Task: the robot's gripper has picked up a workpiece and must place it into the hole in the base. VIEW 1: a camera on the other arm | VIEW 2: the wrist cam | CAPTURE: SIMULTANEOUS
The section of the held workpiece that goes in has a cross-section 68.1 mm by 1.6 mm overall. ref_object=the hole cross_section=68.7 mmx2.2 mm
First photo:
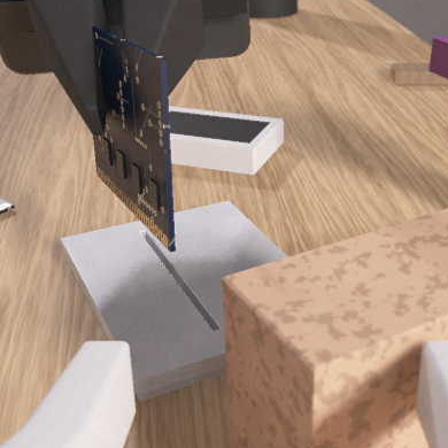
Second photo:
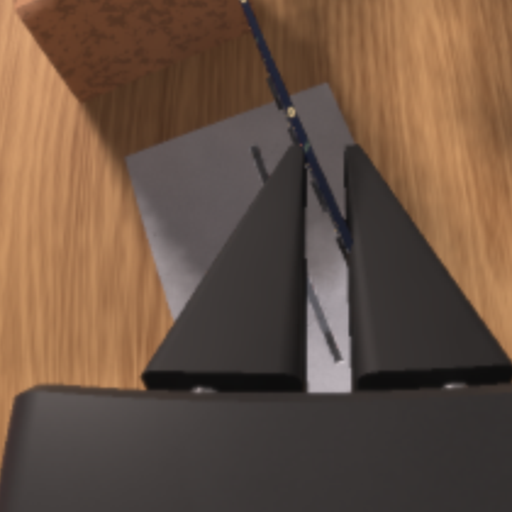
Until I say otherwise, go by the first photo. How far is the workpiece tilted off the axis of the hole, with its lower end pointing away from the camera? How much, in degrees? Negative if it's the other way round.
-5

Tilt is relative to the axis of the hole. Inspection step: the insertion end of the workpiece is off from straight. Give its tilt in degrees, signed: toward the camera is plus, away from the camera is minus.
5°

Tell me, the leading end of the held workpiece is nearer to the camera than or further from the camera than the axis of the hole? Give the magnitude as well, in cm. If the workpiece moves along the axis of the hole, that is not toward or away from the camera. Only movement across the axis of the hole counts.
Nearer, 0.3 cm

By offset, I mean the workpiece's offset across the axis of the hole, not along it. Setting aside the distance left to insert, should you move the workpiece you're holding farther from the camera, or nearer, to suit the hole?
Farther

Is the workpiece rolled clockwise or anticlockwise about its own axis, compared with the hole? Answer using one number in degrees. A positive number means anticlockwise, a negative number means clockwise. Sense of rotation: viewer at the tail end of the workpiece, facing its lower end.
1

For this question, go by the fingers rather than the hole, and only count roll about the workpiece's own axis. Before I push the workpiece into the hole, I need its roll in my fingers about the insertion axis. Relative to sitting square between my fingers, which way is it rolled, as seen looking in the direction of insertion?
Counterclockwise

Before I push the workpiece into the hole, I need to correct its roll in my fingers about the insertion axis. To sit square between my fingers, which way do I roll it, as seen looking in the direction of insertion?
Clockwise

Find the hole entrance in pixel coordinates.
(175, 274)

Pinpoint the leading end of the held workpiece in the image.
(131, 209)

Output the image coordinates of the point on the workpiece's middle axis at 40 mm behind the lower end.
(120, 71)

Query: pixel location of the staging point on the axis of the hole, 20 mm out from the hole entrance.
(170, 220)

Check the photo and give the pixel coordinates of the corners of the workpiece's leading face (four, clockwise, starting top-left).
(98, 177), (102, 176), (173, 249), (168, 250)

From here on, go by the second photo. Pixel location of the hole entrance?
(293, 248)

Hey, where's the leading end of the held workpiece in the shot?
(326, 202)

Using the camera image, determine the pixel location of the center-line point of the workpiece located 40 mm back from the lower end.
(306, 148)

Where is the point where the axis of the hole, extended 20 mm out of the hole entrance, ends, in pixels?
(285, 226)

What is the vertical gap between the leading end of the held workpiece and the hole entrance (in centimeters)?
2.6 cm

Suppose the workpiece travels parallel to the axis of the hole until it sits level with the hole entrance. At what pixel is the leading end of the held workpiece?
(331, 234)

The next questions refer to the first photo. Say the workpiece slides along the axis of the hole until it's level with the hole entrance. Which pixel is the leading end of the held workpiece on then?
(141, 282)

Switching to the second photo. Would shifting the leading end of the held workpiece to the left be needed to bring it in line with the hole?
Yes

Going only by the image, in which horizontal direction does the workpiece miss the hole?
Rightward
